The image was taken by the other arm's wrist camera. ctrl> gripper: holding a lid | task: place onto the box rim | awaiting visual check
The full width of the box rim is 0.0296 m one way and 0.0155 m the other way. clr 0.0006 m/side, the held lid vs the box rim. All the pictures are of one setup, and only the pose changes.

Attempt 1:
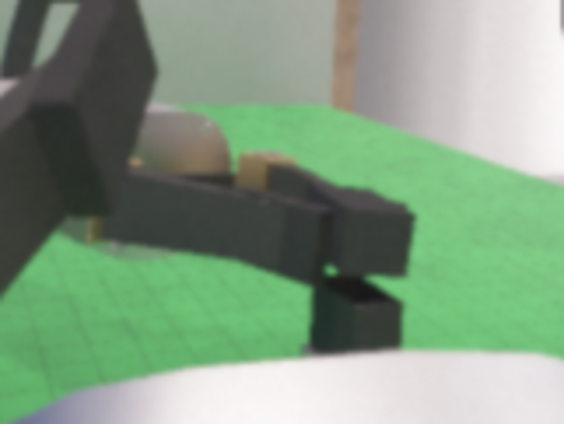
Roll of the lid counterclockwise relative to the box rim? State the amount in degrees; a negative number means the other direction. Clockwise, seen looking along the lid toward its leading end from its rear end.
-6
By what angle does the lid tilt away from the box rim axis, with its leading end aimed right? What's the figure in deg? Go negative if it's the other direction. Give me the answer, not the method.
-6
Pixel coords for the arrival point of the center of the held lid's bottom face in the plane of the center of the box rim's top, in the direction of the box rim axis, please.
(349, 283)
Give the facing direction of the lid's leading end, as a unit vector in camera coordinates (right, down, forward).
[-0.16, 0.99, -0.01]

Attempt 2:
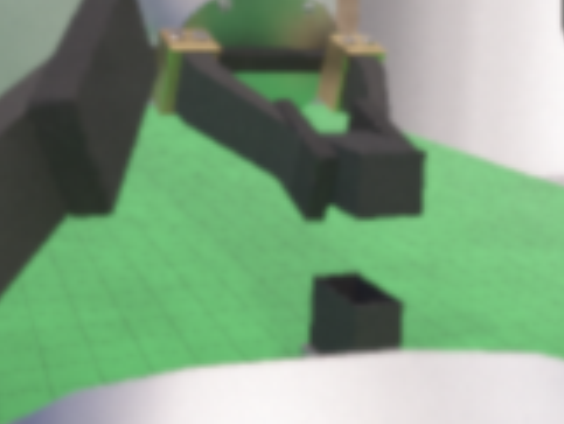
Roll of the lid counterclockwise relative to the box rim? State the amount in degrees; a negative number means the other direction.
0
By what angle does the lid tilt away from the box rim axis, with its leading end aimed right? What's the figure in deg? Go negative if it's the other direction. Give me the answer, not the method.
0
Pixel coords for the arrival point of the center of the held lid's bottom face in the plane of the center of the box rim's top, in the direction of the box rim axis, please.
(356, 288)
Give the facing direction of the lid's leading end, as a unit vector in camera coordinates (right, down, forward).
[-0.05, 1.00, 0.04]

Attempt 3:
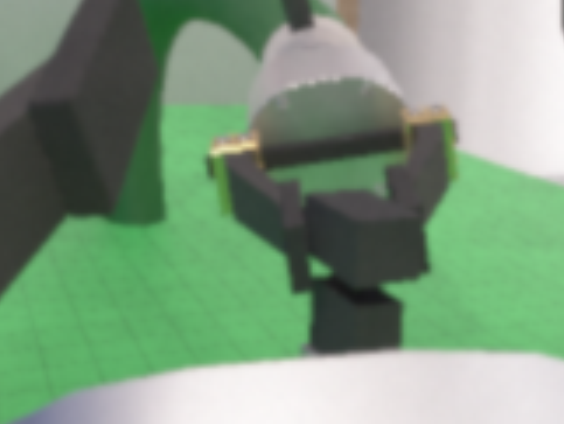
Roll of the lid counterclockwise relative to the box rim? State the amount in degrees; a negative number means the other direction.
0
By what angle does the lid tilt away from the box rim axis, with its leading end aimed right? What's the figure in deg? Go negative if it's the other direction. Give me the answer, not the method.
0
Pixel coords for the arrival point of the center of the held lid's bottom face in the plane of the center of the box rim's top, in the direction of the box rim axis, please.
(357, 289)
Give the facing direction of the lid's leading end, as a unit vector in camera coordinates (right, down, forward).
[-0.05, 1.00, 0.04]
